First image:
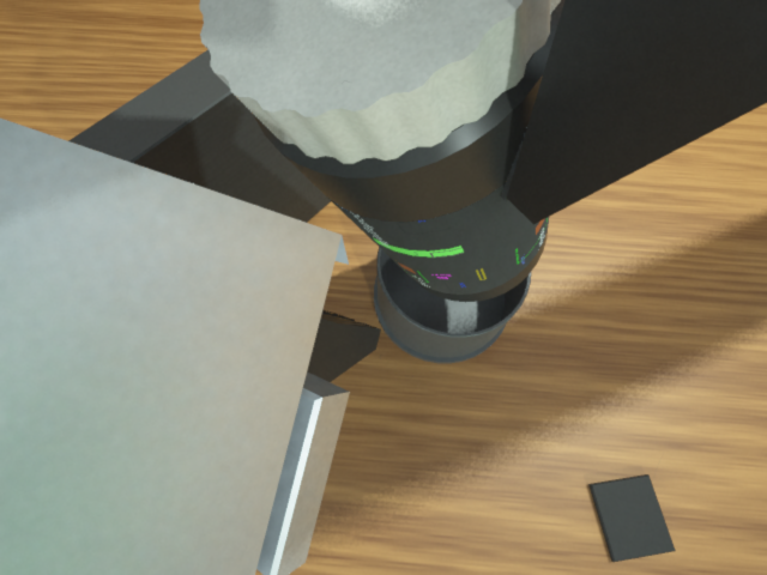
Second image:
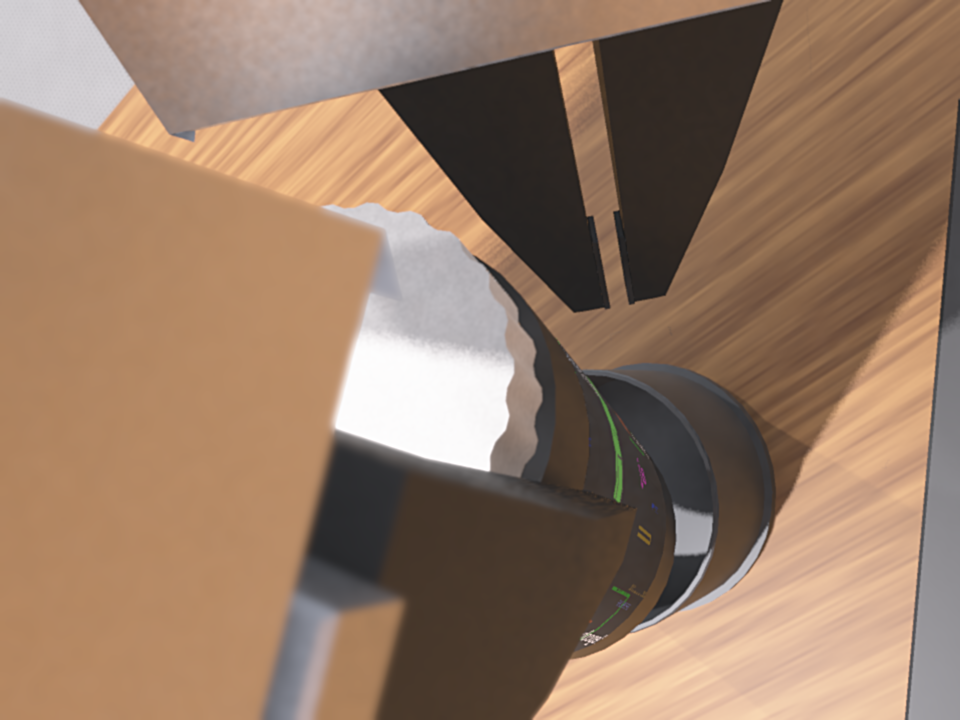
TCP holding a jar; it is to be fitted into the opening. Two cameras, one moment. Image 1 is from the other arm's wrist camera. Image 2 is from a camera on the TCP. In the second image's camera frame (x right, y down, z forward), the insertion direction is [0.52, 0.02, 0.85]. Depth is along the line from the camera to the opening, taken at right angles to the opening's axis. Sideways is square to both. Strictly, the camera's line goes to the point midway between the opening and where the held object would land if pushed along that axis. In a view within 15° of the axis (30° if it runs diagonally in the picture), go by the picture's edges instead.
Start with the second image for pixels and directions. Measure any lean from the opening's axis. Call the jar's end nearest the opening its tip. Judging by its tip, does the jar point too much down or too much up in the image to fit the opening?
down
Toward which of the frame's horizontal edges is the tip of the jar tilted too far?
Toward the bottom edge
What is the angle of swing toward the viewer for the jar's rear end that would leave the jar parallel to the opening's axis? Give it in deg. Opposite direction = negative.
-16
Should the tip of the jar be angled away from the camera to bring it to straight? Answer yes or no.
no
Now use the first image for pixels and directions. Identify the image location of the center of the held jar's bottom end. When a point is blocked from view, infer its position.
(469, 231)
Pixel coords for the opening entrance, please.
(454, 262)
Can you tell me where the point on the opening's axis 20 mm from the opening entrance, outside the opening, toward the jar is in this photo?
(462, 239)
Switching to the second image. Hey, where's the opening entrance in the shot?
(589, 502)
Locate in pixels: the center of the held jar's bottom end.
(554, 533)
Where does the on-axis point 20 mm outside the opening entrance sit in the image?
(551, 511)
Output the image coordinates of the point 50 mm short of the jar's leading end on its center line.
(482, 490)
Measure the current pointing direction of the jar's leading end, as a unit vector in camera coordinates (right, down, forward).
[0.34, 0.32, 0.88]
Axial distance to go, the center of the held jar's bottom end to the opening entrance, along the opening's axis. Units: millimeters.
19 mm
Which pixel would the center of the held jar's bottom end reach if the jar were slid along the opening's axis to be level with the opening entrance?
(589, 523)
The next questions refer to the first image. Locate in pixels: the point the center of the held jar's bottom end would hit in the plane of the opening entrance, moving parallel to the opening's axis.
(460, 253)
